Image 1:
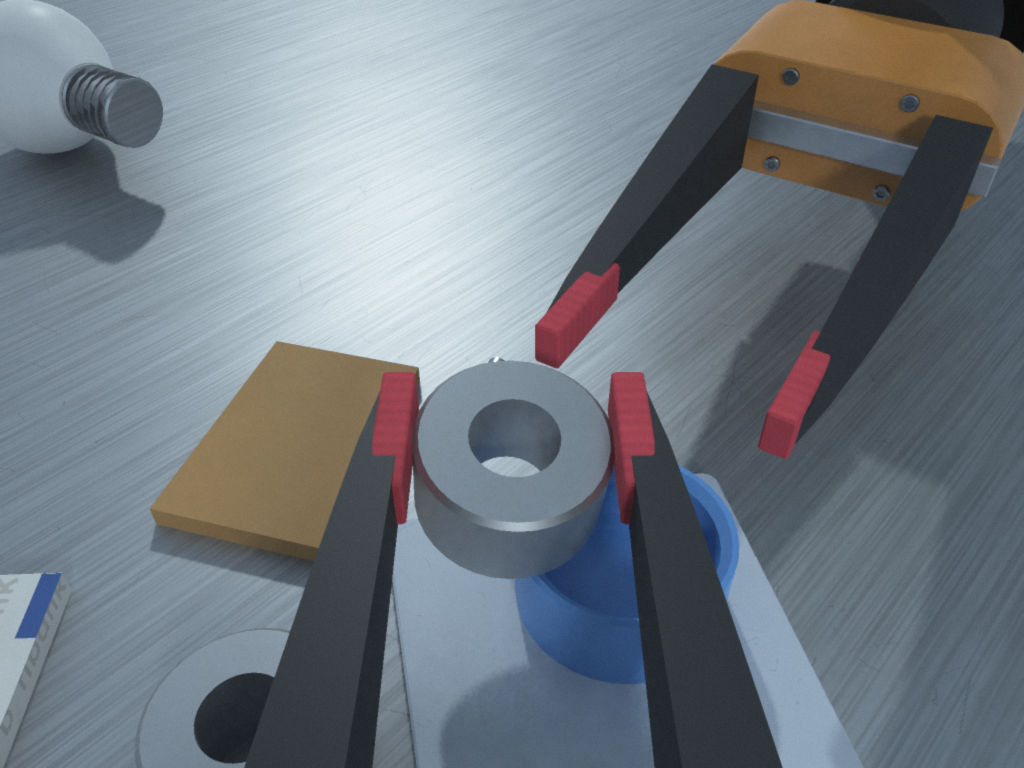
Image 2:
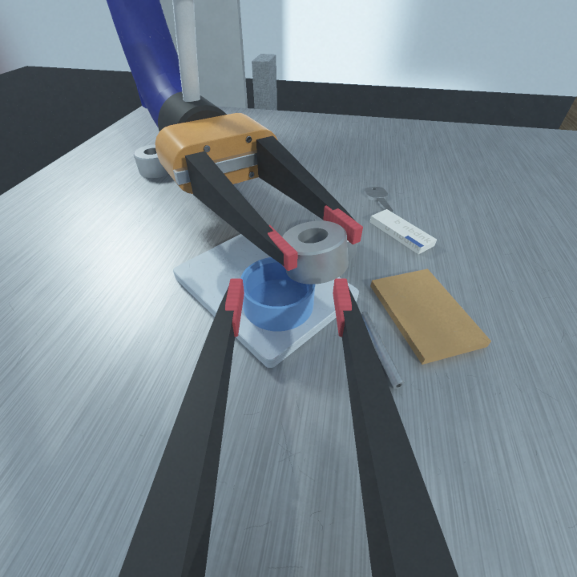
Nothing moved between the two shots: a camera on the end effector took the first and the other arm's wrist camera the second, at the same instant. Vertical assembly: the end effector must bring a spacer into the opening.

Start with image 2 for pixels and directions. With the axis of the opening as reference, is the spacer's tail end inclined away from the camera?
Yes
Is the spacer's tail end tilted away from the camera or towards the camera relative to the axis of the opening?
Away
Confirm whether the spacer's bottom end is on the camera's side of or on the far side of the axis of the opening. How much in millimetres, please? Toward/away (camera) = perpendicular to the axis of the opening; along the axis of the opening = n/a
Far side, 8.9 mm
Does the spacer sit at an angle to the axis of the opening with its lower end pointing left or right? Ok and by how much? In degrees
Right, 10 deg
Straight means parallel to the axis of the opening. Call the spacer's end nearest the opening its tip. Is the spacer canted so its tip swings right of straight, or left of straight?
Right
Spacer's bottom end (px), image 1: (507, 492)
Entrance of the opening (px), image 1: (626, 531)
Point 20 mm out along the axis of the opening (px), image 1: (635, 464)
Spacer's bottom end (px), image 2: (316, 265)
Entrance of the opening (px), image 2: (277, 280)
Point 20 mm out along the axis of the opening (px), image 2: (277, 254)
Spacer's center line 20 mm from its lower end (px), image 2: (312, 236)
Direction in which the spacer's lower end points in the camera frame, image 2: [0.16, 0.78, 0.60]
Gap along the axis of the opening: 5.5 mm
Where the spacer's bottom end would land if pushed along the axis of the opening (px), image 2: (316, 271)
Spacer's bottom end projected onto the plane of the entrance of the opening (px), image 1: (507, 510)
